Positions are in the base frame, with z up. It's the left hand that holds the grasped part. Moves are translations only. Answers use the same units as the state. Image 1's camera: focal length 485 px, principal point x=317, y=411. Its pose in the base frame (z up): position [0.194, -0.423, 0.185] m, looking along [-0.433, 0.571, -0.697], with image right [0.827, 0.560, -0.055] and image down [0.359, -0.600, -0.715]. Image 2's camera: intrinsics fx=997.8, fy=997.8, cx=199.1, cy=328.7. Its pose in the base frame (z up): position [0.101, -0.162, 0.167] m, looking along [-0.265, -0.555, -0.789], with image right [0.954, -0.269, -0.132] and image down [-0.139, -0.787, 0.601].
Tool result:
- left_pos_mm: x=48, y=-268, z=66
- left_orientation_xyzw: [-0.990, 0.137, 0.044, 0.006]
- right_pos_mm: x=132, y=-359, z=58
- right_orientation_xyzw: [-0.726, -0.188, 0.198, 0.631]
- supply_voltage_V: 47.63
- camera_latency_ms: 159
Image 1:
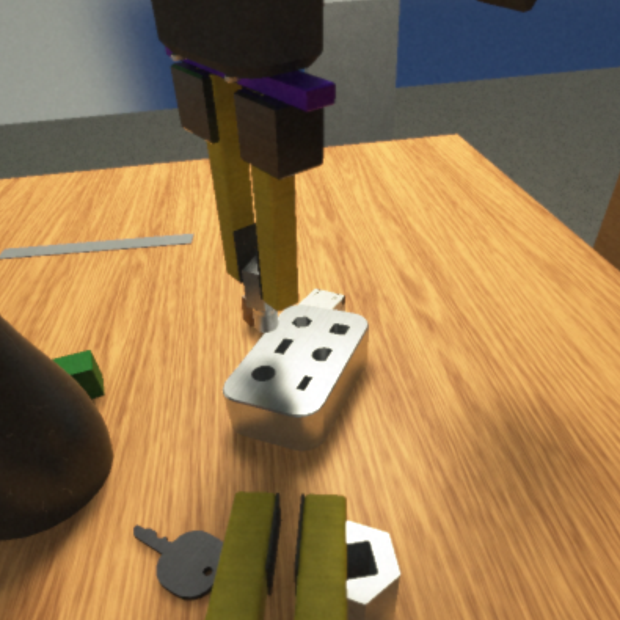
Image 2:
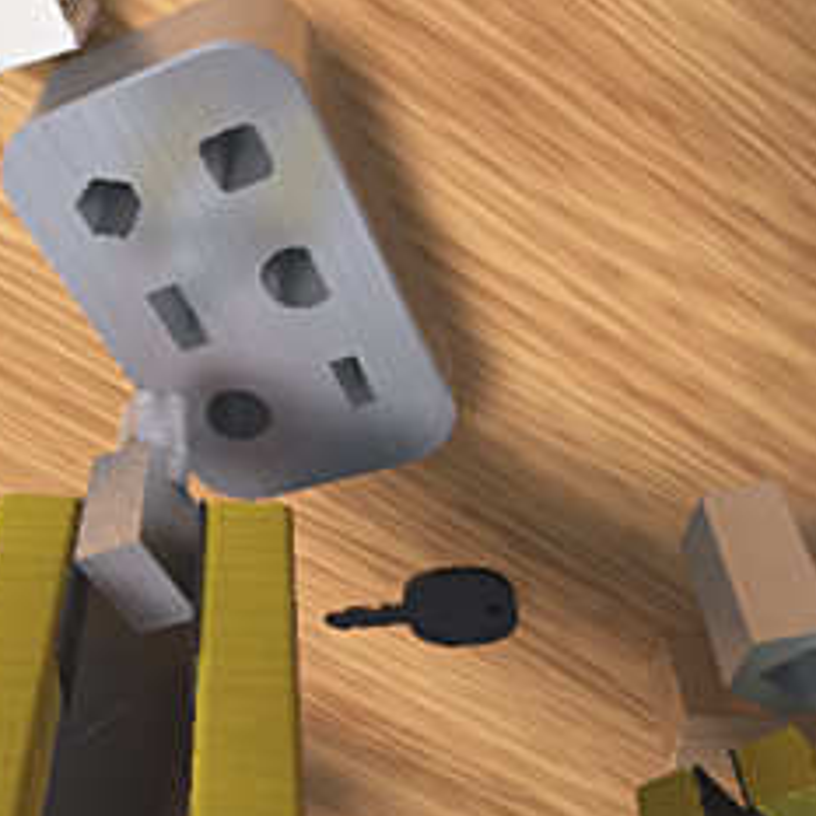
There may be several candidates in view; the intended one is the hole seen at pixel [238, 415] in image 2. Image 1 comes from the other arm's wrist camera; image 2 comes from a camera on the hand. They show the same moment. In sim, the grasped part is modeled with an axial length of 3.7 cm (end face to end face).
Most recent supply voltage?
47.63 V

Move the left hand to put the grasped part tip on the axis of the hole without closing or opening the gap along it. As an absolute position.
x=56, y=-285, z=66
